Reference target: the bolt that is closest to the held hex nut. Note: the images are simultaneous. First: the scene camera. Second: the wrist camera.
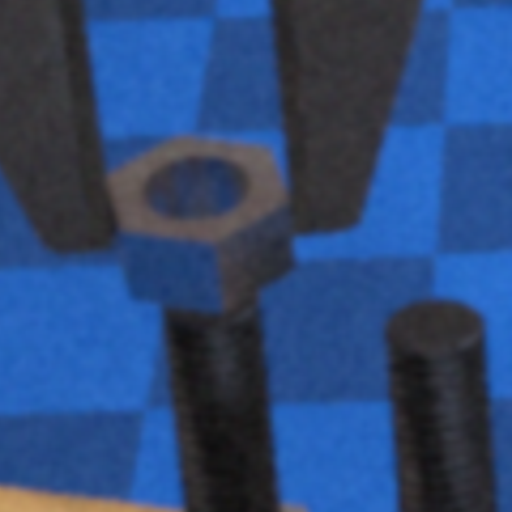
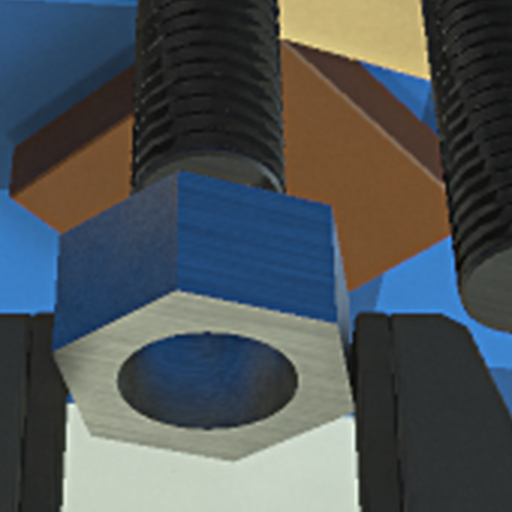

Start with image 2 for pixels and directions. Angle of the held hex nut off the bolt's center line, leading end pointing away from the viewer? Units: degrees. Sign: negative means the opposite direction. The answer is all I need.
-6

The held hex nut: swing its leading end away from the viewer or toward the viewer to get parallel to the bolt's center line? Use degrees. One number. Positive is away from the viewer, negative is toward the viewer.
6

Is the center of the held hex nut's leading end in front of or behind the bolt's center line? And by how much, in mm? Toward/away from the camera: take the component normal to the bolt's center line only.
0.1 mm behind
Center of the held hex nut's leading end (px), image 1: [205, 259]
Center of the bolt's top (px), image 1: [209, 298]
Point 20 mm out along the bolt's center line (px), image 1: [193, 149]
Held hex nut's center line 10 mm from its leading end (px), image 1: [197, 189]
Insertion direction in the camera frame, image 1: [0.05, 0.85, 0.52]
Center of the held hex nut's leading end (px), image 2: [207, 264]
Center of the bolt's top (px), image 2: [208, 208]
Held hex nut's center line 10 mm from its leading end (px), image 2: [207, 380]
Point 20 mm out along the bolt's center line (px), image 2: [208, 425]
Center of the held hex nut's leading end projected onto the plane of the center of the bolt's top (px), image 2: [207, 209]
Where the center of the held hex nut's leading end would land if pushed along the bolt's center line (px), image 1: [209, 299]
